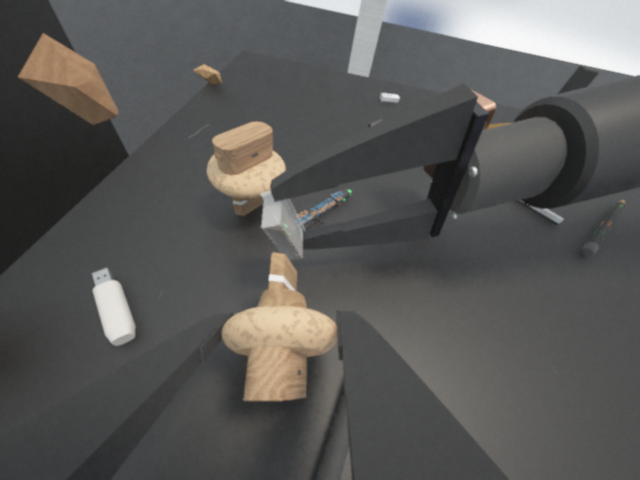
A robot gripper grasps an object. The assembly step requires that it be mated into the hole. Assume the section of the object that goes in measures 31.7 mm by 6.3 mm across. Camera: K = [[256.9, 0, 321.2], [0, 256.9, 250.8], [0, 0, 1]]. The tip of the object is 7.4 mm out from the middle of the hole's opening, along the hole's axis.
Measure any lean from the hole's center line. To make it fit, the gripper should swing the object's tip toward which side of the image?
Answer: Left
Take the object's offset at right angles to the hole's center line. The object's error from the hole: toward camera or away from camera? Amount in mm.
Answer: Away from camera, 8.5 mm.
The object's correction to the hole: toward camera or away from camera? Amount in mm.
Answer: Toward camera, 8.5 mm.
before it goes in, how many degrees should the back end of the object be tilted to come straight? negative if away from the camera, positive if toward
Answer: +4°
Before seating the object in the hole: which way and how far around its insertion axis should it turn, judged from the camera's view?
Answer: counterclockwise 4°
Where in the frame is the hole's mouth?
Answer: x=284, y=245
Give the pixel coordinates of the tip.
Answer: x=286, y=264
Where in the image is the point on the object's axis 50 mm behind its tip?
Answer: x=280, y=358
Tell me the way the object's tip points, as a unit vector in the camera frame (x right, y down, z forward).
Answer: [-0.01, -0.88, 0.47]
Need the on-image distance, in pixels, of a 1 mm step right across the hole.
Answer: 1.8
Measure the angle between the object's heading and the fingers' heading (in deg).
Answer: 52 degrees
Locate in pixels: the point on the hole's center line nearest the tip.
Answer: x=283, y=256
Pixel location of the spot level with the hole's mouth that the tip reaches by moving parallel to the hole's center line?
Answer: x=286, y=253
